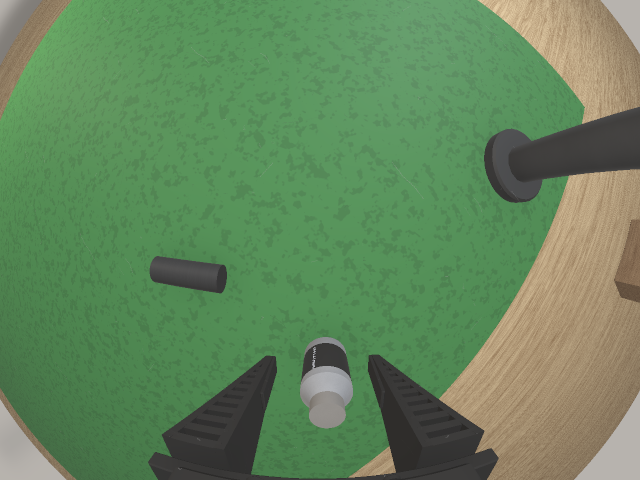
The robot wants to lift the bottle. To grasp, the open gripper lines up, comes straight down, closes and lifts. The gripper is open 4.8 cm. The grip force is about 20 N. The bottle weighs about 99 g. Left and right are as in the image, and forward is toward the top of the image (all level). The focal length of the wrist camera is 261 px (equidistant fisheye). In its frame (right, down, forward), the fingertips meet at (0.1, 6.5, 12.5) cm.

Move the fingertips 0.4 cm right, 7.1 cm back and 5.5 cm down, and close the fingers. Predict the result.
It's held firmly, and lifts cleanly.
